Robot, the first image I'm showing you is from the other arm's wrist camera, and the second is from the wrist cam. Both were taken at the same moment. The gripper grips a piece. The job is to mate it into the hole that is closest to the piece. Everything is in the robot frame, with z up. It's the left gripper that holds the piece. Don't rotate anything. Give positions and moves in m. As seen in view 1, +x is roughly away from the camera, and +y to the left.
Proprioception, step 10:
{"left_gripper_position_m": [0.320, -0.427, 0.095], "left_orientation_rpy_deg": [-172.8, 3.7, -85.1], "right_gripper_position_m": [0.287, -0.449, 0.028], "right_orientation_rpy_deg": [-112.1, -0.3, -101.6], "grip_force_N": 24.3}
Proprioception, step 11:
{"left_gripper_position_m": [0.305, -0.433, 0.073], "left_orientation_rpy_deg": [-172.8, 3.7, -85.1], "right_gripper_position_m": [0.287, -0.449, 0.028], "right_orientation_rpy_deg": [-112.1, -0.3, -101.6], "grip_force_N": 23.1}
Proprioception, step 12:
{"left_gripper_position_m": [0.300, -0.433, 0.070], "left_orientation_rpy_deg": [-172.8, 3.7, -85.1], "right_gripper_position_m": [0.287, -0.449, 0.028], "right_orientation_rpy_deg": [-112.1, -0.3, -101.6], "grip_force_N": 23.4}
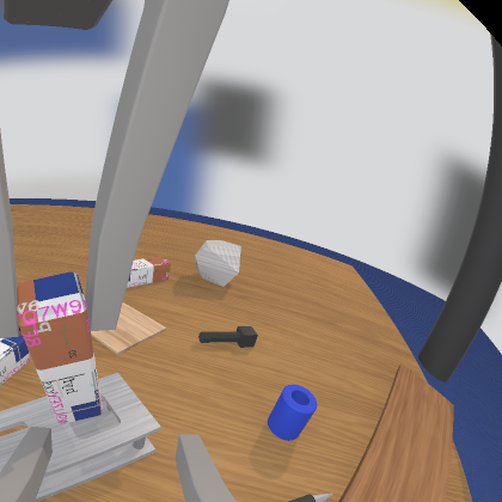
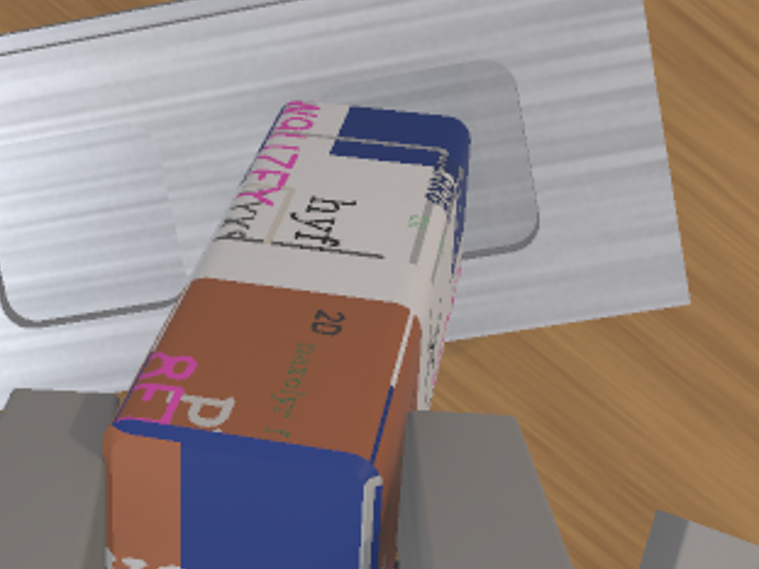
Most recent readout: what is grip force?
23.4 N

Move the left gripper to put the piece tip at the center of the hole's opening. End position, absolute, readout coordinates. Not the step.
[0.301, -0.438, 0.060]

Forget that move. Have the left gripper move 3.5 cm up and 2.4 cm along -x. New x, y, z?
[0.276, -0.433, 0.105]
